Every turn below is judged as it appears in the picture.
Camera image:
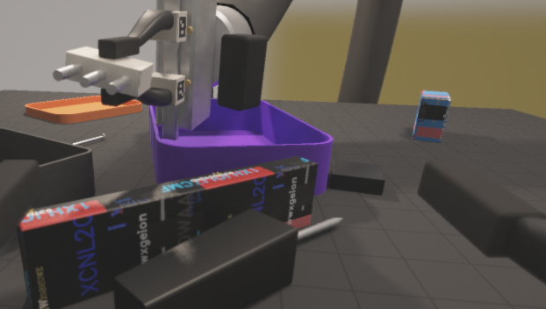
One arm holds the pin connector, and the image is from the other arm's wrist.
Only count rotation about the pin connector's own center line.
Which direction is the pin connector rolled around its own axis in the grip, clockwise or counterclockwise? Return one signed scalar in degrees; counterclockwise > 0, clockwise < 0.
-10
